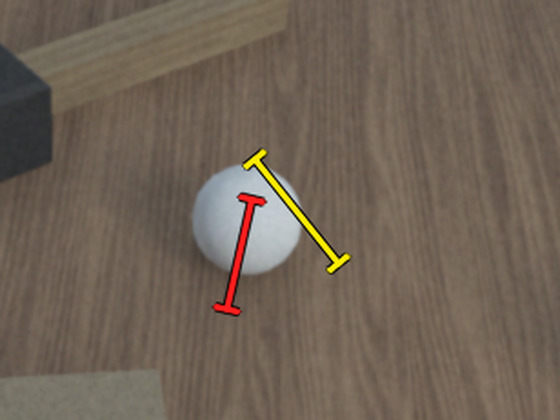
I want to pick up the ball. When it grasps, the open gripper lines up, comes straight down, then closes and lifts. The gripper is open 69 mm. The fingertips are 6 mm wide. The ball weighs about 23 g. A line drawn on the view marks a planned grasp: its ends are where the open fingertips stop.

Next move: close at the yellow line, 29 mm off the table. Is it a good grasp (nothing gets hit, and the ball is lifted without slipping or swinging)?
No
